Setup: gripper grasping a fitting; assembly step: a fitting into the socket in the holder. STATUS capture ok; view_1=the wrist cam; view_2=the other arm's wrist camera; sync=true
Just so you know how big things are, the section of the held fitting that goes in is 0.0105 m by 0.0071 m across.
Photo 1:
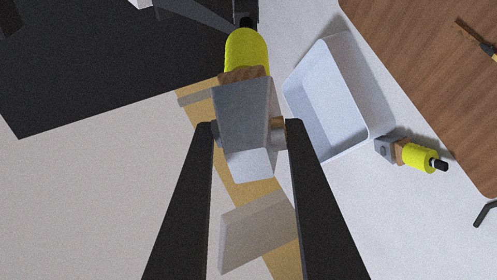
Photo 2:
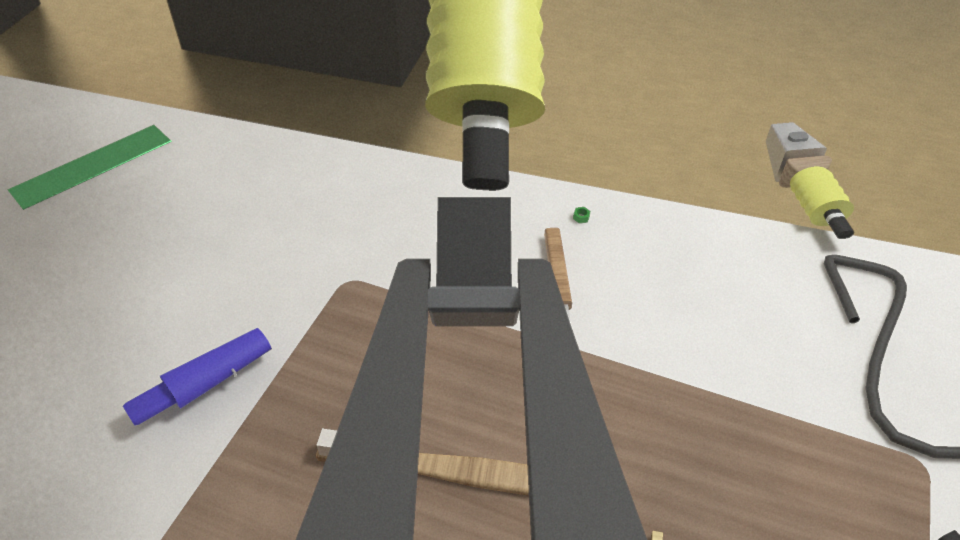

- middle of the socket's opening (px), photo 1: [246, 25]
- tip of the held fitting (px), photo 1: [246, 34]
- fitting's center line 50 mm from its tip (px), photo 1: [247, 88]
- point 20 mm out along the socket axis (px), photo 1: [246, 44]
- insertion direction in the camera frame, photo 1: [-0.02, -0.67, 0.74]
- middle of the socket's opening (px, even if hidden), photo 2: [474, 207]
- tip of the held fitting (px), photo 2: [485, 184]
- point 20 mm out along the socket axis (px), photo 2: [474, 123]
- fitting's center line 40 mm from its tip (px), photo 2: [485, 25]
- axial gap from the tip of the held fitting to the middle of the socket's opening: 5 mm
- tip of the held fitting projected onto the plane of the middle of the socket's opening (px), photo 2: [485, 207]
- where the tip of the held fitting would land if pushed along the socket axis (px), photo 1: [246, 29]

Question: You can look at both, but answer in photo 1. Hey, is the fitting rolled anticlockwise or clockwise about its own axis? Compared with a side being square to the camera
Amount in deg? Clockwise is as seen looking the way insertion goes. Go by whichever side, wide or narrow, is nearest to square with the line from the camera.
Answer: anticlockwise, 12°

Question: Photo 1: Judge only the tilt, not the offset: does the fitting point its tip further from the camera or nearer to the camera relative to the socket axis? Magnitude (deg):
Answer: 0°

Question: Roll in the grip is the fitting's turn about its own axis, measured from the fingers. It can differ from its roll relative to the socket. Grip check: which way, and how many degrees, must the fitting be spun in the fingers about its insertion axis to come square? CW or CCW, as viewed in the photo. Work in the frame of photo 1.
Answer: CW 11°

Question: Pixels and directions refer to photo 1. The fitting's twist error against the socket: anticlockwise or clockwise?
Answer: The twist error is anticlockwise.

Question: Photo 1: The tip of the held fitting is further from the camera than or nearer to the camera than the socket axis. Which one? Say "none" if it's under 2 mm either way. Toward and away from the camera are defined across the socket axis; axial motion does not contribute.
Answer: further

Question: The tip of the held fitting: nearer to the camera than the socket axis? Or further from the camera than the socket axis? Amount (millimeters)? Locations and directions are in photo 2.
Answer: 0 mm

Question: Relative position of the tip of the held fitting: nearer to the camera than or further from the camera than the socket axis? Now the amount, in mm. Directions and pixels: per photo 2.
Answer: 0 mm
